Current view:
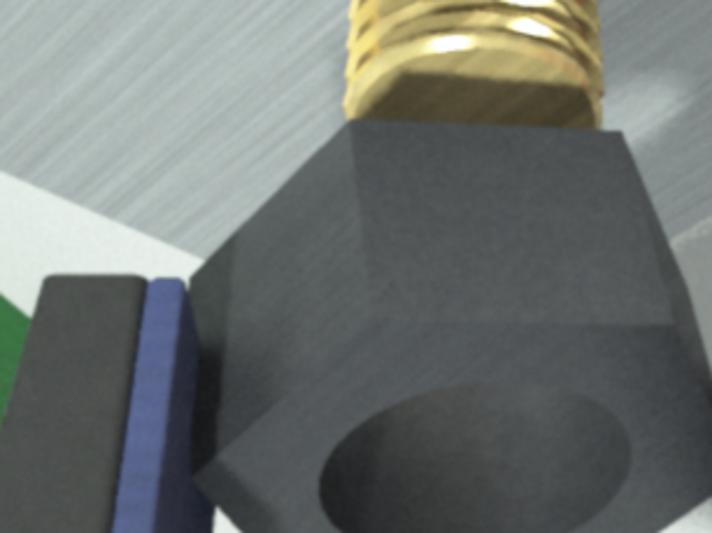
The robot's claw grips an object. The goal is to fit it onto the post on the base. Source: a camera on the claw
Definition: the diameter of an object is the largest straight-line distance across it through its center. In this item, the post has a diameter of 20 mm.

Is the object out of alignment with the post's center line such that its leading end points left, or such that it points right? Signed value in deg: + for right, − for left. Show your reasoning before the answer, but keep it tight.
Leading end at (446, 279)
10 mm back along its center line: (463, 391)
If it were straight, that would be at (445, 401)
The difference has a component of 18.1 px right
At about 14.56 px/mm, that's 18.1 / 14.56 = 1.2 mm
Its tail end leans asin(1.2 / 10) = 7° that way, so its leading end points left
So: -7
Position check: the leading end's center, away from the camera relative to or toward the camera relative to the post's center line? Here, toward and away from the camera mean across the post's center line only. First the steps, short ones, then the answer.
Leading end at (446, 279), post at (474, 126)
Gap along the axis ≈ 10.9 mm
Pushed straight on, it lands at (447, 160)
Its miss has a component of 33.5 px away from the camera
Scale that way ≈ 8.11 px/mm
Offset = 33.5 / 8.11 = 4.1 mm
So: away
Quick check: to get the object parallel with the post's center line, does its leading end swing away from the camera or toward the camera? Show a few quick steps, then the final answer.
Leading end at (446, 279)
10 mm back along its center line: (463, 391)
If it were straight, that would be at (445, 401)
The difference has a component of 8.4 px toward the camera
At about 7.22 px/mm, that's 8.4 / 7.22 = 1.2 mm
Its tail end leans asin(1.2 / 10) = 7° that way, so its leading end points away from the camera
So: toward
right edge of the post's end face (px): (595, 127)
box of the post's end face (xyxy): [353, 47, 594, 198]
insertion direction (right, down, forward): [0.00, -0.78, 0.62]
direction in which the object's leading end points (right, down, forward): [-0.12, -0.70, 0.70]
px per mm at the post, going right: 13.4
